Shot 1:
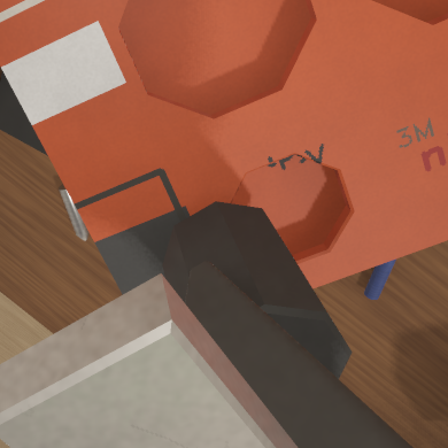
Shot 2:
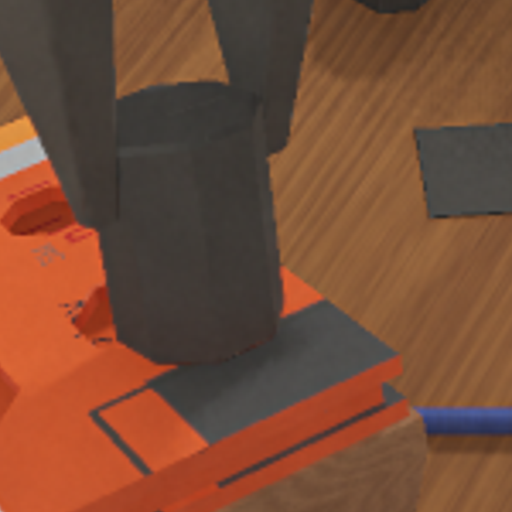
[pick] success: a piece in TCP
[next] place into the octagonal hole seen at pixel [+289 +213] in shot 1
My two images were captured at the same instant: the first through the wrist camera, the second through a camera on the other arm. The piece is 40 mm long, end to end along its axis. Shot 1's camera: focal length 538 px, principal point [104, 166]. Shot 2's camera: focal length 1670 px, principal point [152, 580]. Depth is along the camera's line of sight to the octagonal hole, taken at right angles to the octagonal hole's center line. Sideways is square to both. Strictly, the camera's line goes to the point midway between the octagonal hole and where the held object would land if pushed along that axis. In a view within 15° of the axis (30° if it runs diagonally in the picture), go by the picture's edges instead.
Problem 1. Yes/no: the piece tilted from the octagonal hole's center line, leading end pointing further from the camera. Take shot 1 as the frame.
no

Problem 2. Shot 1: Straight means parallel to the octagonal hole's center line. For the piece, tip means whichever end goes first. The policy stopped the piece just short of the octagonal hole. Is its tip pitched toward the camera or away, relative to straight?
Its tip is pitched toward the camera.
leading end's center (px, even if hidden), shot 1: [221, 251]
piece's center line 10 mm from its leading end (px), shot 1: [231, 274]
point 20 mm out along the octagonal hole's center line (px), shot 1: [316, 253]
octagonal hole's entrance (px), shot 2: [153, 302]
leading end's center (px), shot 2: [202, 326]
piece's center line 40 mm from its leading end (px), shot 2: [170, 115]
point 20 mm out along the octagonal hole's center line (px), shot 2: [128, 209]
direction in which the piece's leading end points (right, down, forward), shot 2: [0.15, 0.79, 0.59]
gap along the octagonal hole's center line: 3 mm
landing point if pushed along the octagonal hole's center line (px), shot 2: [205, 340]
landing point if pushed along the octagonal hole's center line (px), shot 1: [219, 245]

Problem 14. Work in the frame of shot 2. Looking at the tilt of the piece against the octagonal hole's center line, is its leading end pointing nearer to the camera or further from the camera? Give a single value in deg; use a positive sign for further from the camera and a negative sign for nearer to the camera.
-3
